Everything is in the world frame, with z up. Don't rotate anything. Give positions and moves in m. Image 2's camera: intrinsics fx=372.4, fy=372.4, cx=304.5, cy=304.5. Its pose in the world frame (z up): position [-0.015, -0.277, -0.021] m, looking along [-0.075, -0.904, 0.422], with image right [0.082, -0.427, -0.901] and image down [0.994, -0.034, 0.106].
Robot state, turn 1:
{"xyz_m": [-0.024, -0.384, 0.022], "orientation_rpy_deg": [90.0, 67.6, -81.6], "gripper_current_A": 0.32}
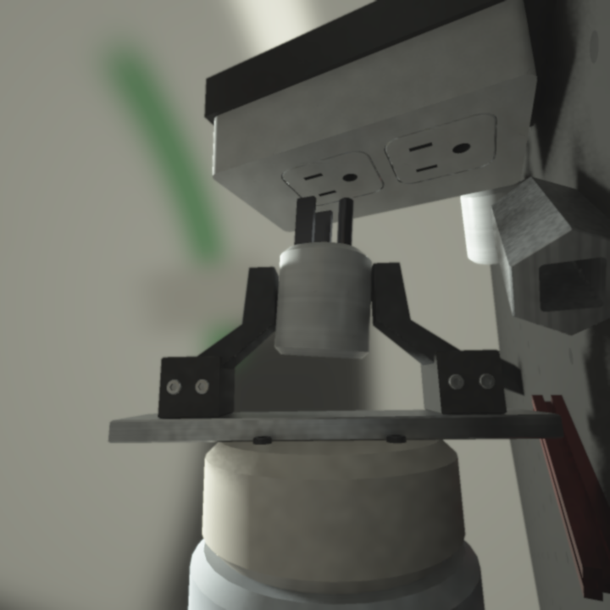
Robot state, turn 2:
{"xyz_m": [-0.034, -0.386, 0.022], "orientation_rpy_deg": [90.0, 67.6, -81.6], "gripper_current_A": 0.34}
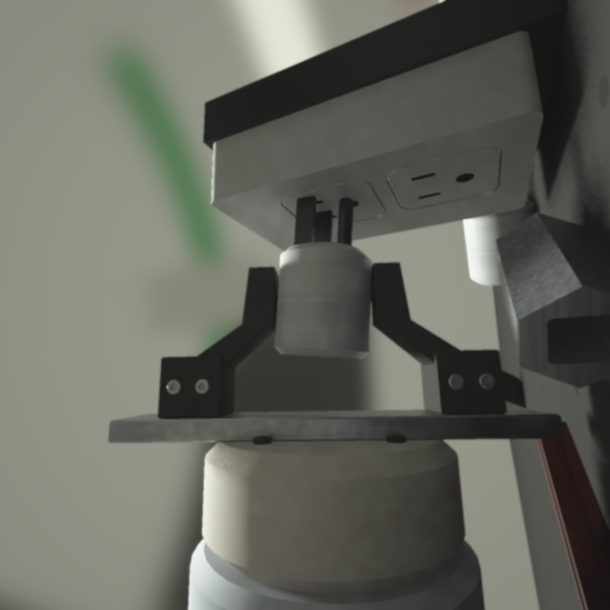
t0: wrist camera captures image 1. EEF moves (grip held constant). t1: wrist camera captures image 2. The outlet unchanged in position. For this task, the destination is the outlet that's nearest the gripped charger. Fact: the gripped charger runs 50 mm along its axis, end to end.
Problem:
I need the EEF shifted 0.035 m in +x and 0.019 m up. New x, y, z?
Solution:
[0.001, -0.386, 0.041]
